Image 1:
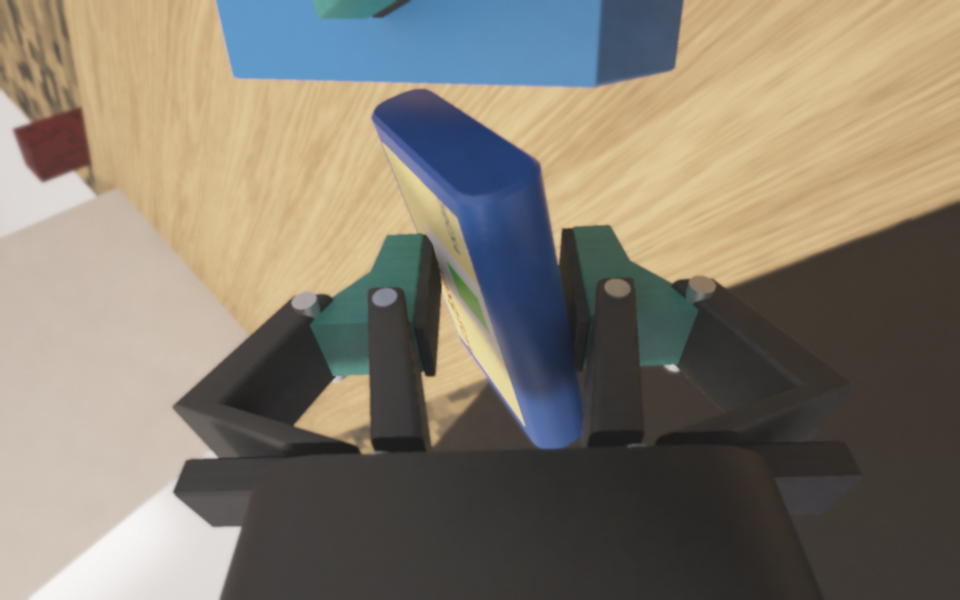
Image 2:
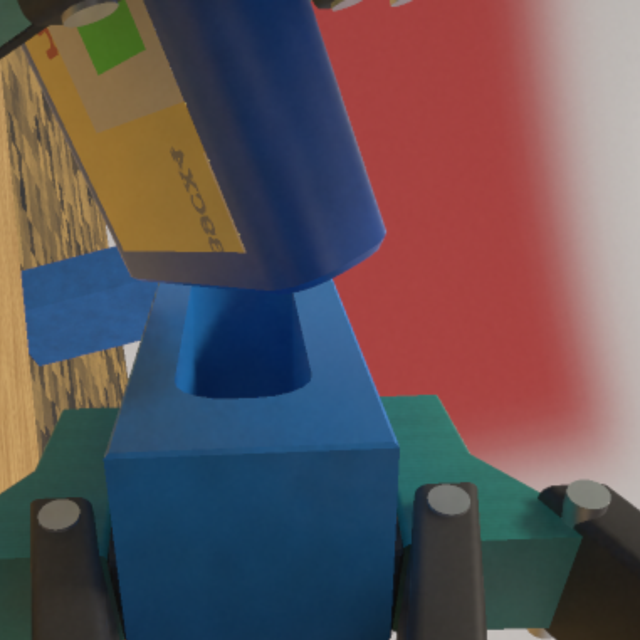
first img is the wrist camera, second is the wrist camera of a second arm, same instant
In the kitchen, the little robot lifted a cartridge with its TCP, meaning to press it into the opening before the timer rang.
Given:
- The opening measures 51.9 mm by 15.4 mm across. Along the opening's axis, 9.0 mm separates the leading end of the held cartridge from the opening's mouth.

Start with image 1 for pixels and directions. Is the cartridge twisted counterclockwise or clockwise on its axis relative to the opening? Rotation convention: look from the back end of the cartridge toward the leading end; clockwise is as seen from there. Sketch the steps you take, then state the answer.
Across its leading end, its midline runs from [409, 146] to [471, 117]
Matched to the opening, that would run from [419, 150] to [460, 114]
So it's rolled about 29° counterclockwise
=> counterclockwise

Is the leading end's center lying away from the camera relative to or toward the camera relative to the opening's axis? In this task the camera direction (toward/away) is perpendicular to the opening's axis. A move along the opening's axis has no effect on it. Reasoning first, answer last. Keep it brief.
Image 1: leading end at [440, 131], opening at [419, 75]
Image 2: leading end at [240, 263], opening at [241, 325]
Let g be the gap along the axis, d the offset away from image 1's camera, and s the offset to the right in image 1
s ≈ 3.0 mm
In image 1 it looks 9.2 mm out along the axis: 1.0 g - 0.06 d = 9.2
In image 2 it looks 0.1 mm across the axis (right is positive): -0.75 d - 0.67 s = 0.1
Solving: g = 9.0 mm, d = -2.8 mm
=> toward

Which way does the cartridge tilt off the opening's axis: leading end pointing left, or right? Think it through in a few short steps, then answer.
Leading end at [440, 131]
50 mm back along its center line: [500, 324]
If it were straight, that would be at [455, 370]
The difference has a component of 50.7 px right
At about 4.38 px/mm, that's 50.7 / 4.38 = 11.6 mm
Its back end leans asin(11.6 / 50) = 13° that way, so its leading end points left
=> left

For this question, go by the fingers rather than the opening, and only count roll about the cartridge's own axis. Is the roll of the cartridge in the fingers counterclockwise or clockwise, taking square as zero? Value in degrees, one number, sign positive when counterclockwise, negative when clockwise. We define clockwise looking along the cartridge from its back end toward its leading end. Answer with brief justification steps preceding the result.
Across its leading end, its midline runs from [409, 146] to [471, 117]
Square in the fingers, that would run from [406, 139] to [475, 123]
So it's rolled about 27° clockwise
=> -27

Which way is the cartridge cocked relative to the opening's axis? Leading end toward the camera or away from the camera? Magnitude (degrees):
toward, 16°

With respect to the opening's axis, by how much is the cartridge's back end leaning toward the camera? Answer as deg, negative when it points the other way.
-16
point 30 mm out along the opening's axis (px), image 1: [432, 241]
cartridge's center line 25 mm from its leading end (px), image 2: [152, 52]
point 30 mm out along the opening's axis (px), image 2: [231, 72]
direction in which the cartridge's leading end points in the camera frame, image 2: [0.39, 0.81, 0.44]
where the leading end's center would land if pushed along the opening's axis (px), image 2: [243, 334]
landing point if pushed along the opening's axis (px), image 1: [437, 75]

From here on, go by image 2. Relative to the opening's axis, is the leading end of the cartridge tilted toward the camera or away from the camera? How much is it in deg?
0°

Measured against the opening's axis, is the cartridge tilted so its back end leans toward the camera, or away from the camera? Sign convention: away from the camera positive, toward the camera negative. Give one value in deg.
0
